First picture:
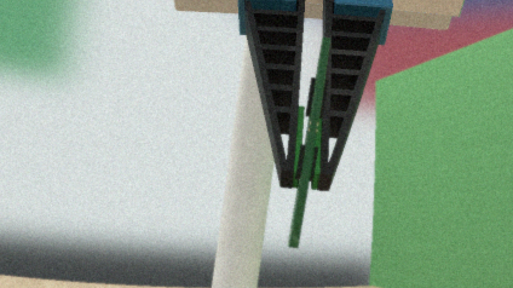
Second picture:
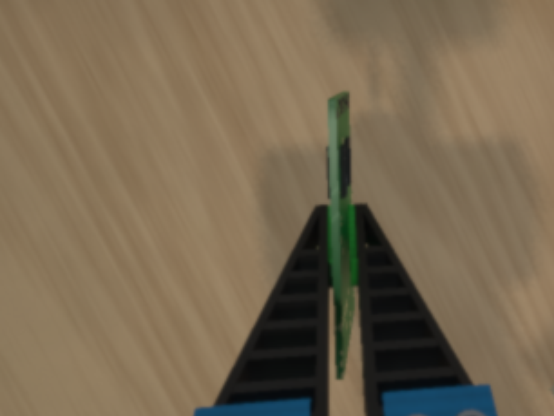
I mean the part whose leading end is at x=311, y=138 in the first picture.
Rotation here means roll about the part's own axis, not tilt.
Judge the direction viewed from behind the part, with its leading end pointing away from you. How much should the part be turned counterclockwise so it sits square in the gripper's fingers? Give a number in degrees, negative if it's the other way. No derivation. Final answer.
-5
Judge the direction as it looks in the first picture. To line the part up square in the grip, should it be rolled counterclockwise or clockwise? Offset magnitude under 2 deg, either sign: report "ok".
counterclockwise
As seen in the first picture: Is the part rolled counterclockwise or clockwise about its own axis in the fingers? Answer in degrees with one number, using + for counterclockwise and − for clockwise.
-5
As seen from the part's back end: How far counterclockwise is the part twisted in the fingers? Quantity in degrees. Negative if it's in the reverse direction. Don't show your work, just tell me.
5
